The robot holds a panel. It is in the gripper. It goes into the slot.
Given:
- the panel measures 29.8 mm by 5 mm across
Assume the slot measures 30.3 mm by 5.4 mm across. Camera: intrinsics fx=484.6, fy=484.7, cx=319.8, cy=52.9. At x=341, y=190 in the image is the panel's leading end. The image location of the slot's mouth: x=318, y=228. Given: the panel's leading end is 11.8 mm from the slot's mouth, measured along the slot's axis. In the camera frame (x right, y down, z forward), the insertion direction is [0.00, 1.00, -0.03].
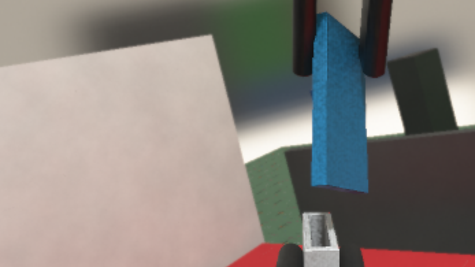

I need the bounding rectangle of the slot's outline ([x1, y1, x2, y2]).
[308, 214, 331, 246]
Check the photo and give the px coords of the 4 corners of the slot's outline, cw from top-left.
x=308, y=214, x=324, y=214, x=331, y=246, x=311, y=246
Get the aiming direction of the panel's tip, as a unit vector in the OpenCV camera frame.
[-0.01, 0.94, -0.35]
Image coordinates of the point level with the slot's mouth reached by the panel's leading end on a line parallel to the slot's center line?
x=342, y=228
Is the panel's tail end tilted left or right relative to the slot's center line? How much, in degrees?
0°
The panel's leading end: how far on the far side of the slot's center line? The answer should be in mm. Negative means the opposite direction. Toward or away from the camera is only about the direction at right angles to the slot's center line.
0.7
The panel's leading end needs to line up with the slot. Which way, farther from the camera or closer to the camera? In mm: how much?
Closer, 0.7 mm
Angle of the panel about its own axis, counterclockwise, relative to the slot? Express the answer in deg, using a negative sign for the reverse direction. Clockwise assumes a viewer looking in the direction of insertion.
-32
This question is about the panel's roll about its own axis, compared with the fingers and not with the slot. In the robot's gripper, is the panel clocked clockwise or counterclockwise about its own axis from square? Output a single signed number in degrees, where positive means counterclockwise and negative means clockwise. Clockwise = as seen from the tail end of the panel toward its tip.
-31
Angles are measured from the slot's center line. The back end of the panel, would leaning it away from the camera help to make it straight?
No
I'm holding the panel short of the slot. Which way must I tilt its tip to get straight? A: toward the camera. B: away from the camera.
B
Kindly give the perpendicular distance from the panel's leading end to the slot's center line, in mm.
7.2 mm
